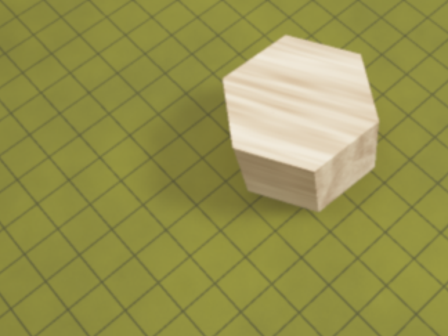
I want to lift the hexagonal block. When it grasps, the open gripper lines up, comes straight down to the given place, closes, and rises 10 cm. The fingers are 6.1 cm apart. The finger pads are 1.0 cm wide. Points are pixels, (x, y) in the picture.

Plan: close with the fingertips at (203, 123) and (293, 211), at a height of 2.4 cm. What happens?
A finger catches its edge, and pushes it aside.
